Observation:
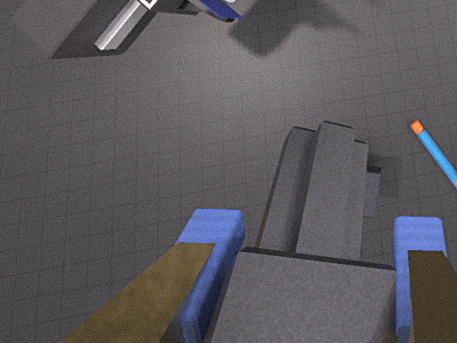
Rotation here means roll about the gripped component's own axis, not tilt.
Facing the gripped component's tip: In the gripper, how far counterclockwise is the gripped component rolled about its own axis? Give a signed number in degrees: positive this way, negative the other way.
20

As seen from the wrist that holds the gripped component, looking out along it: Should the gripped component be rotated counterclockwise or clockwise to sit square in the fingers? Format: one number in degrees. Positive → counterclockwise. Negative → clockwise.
20

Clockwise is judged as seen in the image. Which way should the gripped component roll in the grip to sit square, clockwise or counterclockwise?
counterclockwise

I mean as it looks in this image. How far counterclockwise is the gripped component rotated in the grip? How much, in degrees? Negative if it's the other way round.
-20
